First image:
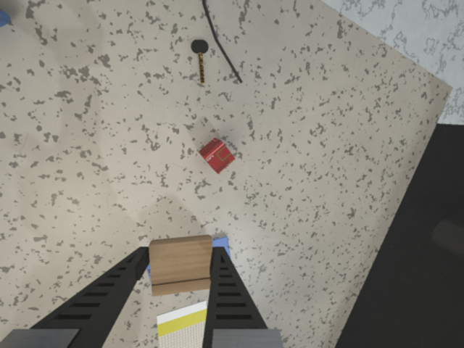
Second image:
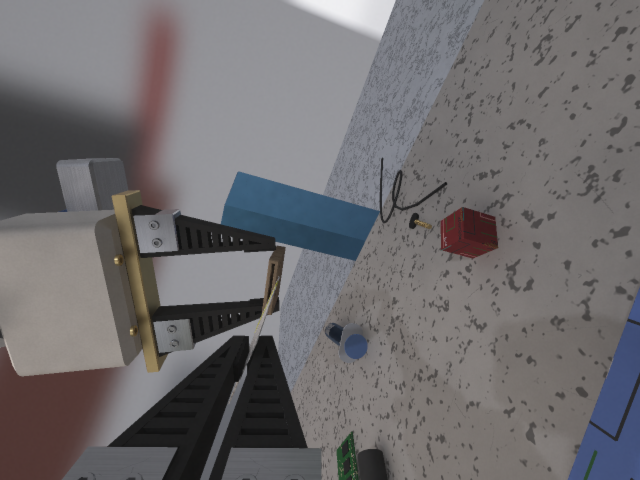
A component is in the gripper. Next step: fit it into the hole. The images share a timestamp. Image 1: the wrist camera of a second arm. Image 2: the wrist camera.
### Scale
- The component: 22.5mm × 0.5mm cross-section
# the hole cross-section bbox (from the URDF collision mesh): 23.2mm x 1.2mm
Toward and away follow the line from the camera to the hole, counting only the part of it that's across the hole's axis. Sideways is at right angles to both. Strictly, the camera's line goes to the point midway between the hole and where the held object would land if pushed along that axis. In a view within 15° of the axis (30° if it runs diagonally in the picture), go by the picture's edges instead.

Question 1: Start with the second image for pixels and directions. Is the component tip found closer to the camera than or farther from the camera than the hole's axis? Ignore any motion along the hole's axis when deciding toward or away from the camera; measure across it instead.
farther
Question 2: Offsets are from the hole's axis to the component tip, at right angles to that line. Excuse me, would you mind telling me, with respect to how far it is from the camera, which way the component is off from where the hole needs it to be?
Too far from the camera
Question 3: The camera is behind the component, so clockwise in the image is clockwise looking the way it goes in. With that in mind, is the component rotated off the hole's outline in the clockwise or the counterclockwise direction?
It's rotated off in the clockwise direction.
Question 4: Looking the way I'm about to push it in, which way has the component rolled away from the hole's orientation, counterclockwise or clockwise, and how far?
Clockwise, 15°.
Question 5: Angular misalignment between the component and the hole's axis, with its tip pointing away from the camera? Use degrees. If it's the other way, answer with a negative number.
0
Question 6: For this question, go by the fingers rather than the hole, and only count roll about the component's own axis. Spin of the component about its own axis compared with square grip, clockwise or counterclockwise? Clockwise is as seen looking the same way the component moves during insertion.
clockwise
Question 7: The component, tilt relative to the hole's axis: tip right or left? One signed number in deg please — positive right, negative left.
-1
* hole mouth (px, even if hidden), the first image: (183, 290)
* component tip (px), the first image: (182, 307)
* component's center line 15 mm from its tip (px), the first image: (184, 337)
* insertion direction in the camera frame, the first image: [-0.03, -0.99, -0.10]
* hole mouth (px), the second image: (270, 288)
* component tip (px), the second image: (269, 299)
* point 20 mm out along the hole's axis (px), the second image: (261, 308)
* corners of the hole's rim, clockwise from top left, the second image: (272, 263), (274, 264), (268, 311), (265, 311)
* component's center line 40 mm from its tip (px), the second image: (248, 356)
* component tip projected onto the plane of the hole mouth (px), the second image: (272, 290)
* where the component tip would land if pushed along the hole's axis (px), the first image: (181, 288)
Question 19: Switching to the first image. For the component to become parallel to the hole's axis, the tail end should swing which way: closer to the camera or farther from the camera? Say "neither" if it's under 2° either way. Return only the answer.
neither
